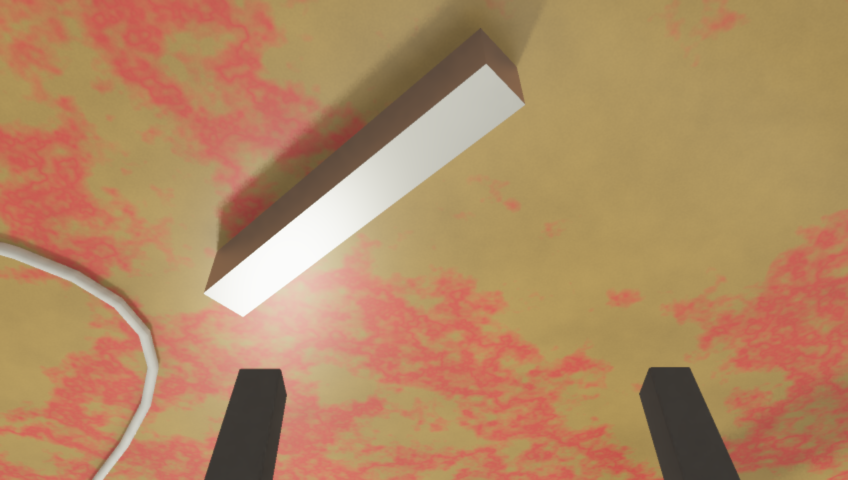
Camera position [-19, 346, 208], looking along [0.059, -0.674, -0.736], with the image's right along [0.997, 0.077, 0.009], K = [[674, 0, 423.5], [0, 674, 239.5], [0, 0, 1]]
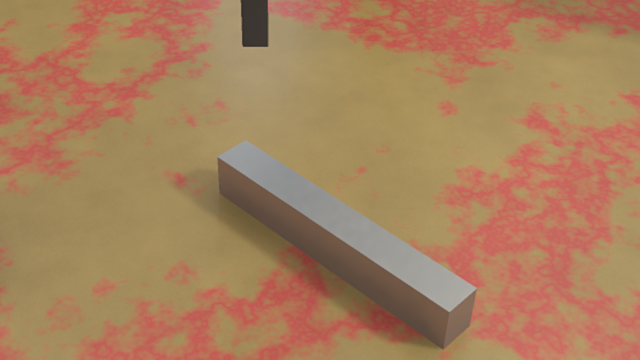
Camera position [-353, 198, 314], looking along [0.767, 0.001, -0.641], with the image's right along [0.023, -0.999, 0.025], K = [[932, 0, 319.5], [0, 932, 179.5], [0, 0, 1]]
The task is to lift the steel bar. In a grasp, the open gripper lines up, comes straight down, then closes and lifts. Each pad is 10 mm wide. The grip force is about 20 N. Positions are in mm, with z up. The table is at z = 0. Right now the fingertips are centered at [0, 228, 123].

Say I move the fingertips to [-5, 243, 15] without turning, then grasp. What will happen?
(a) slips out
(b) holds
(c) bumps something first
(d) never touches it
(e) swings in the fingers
a

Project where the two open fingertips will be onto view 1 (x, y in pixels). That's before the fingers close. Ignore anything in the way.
[315, 67] and [557, 67]

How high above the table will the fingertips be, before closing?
15 mm
